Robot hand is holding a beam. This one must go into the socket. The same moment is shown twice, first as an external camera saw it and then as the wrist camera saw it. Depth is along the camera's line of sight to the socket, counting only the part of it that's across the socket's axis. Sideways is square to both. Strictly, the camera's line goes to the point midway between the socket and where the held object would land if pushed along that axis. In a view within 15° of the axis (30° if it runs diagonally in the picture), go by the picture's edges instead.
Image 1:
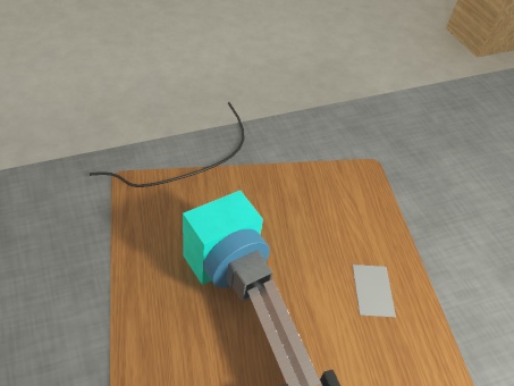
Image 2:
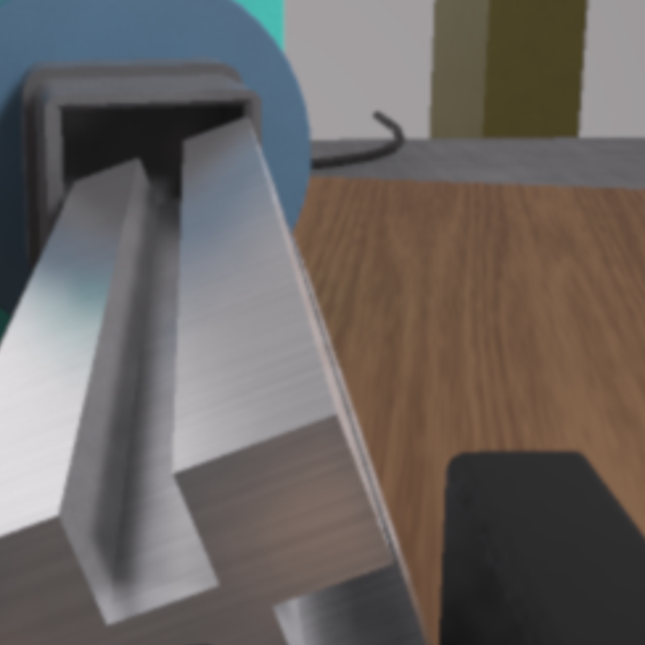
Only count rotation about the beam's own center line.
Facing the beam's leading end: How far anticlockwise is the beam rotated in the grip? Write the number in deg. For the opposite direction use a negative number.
-21

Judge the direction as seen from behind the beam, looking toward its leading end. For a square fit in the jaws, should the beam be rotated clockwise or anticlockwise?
Clockwise

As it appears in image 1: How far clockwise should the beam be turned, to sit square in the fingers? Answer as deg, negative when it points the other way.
21
